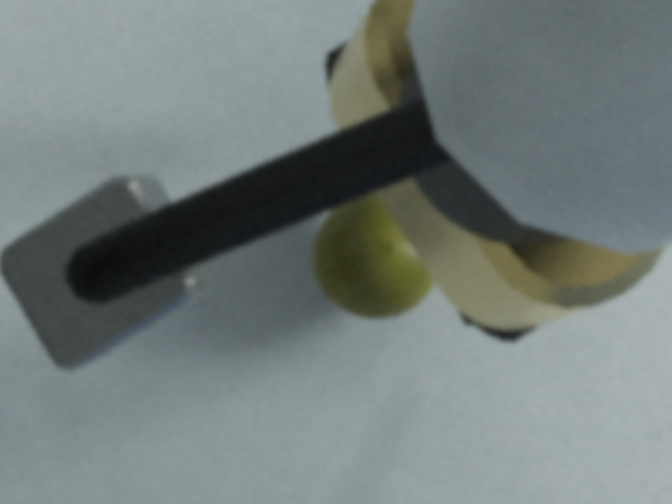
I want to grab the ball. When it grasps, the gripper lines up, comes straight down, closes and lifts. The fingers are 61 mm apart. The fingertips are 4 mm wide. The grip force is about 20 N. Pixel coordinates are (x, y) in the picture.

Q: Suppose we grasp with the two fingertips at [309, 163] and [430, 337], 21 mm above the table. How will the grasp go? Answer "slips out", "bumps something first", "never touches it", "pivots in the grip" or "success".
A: success
